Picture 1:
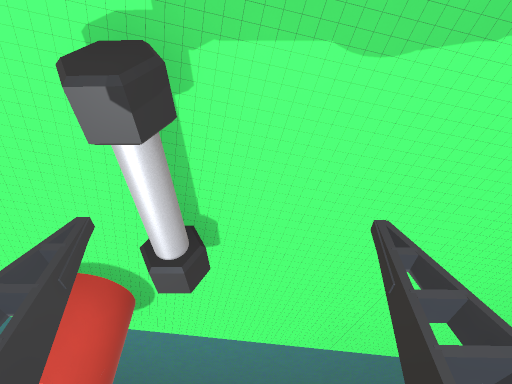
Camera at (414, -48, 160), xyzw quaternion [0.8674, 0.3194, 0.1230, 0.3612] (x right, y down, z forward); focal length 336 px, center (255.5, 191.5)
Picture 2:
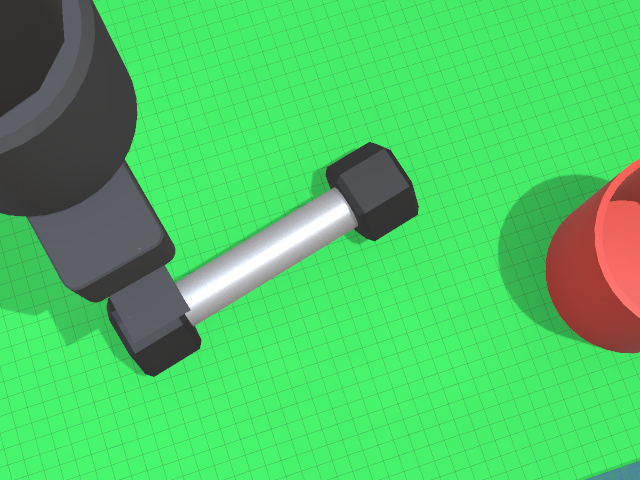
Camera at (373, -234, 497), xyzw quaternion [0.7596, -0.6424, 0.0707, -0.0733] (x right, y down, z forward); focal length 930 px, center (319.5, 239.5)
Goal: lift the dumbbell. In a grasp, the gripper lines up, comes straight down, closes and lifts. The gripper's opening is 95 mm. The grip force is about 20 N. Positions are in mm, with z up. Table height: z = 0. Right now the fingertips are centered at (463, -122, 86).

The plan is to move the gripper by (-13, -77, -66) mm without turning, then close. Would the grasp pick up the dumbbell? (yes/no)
yes
